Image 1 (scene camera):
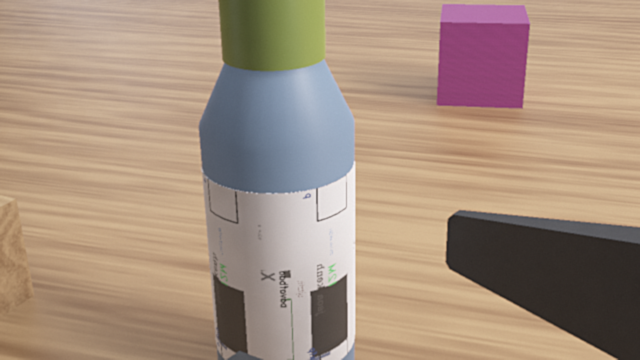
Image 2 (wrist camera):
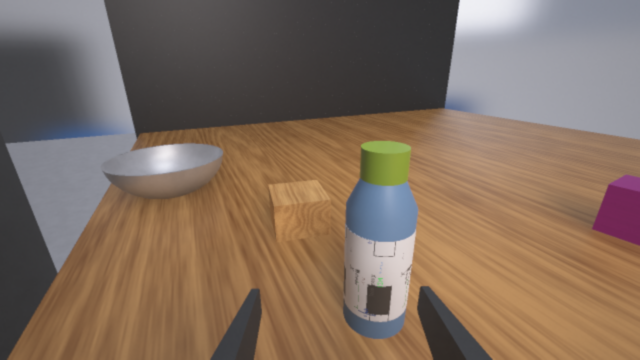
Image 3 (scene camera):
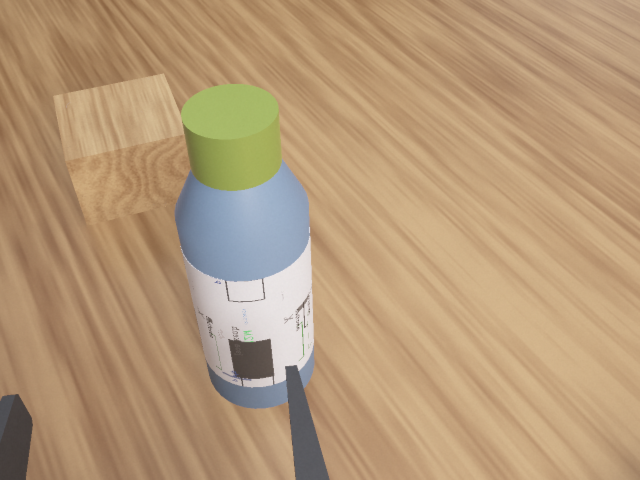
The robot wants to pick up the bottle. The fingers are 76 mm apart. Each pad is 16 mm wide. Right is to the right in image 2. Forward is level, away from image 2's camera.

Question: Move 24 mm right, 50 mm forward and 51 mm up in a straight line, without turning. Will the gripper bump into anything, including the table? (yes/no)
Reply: no
